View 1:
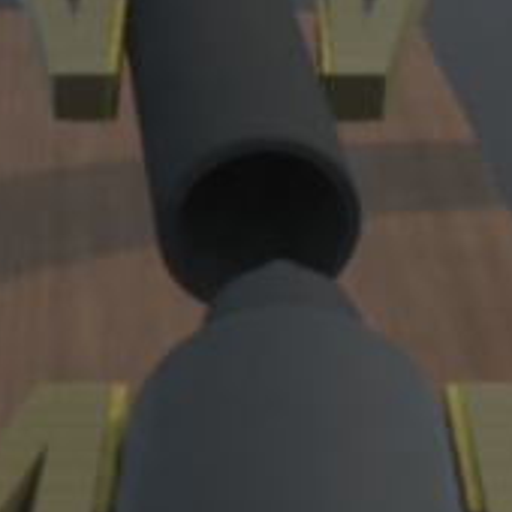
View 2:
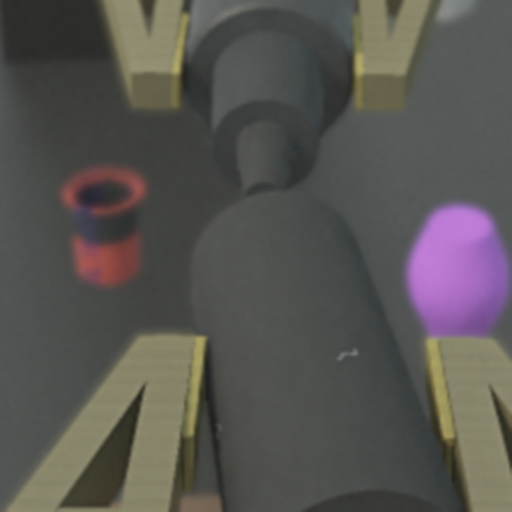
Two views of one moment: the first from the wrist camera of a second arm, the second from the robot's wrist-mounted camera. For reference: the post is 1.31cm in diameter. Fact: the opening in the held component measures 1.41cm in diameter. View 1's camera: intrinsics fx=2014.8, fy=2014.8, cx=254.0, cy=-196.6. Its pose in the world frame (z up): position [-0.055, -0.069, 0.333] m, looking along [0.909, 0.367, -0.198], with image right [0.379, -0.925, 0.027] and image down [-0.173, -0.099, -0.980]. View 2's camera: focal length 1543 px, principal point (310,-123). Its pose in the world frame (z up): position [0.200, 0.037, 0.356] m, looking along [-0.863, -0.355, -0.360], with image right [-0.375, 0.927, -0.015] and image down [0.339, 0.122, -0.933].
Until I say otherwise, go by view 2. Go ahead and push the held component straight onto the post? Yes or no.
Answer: No. Swing the held component's rear end 8° left and 10° to the far side, pivoting on its leading end. Shift the held component 1 mm left. Then push it straight on.
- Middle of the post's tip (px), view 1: (280,284)
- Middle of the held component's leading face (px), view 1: (260,227)
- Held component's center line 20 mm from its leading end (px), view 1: (229,106)
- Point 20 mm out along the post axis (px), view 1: (277,183)
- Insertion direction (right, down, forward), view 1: [0.00, 0.19, -0.98]
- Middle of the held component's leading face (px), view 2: (275,270)
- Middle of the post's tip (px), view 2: (263,198)
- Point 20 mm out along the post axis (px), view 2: (258,321)
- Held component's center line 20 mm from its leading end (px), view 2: (304,380)
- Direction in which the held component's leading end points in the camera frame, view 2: [-0.14, -0.21, 0.97]
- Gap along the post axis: 12 mm
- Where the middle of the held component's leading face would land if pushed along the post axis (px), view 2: (277,202)
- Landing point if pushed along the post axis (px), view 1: (261,290)

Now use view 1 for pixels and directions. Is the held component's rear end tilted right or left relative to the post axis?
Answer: Left

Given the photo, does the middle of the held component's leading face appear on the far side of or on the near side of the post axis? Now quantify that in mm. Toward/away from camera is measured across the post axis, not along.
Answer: 0 mm
